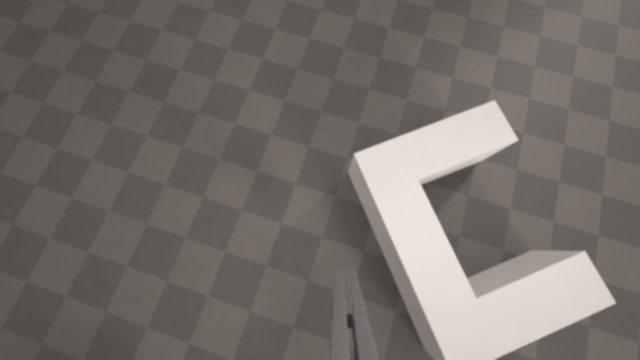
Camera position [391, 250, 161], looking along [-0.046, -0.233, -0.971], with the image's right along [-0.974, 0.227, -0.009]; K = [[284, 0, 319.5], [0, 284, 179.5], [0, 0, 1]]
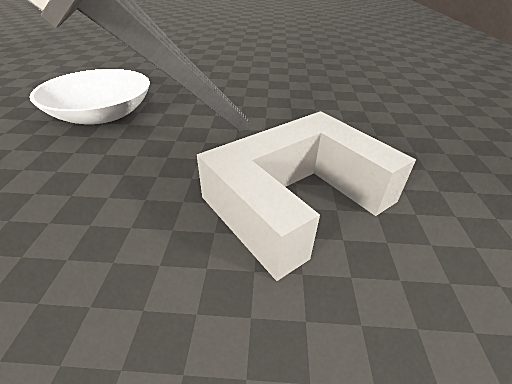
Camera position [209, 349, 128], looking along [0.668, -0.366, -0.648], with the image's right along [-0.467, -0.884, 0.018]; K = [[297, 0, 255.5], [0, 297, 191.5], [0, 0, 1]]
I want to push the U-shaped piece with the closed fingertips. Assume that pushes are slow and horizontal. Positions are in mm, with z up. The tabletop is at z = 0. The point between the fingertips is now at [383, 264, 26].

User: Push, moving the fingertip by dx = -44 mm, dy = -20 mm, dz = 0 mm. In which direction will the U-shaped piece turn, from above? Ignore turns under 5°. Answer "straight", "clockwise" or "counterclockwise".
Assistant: clockwise

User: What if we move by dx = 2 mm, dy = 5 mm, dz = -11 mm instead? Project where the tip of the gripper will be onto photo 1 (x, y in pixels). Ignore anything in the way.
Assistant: [342, 286]

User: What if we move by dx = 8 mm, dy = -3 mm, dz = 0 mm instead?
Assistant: [325, 273]

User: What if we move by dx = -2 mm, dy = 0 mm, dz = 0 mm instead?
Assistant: [348, 275]
